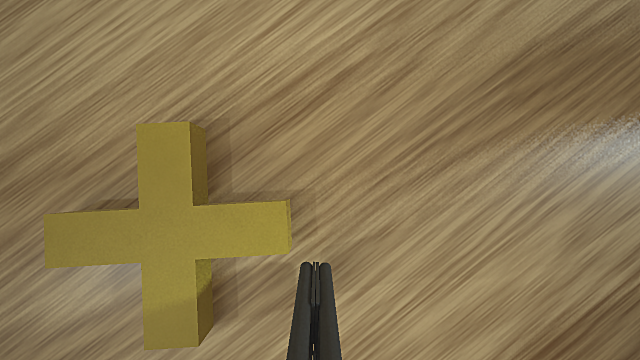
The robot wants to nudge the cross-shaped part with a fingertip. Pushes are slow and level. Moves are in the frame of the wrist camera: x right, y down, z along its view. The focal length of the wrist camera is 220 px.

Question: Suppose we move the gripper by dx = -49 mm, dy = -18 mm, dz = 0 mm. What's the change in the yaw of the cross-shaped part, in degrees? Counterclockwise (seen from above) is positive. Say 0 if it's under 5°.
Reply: 13
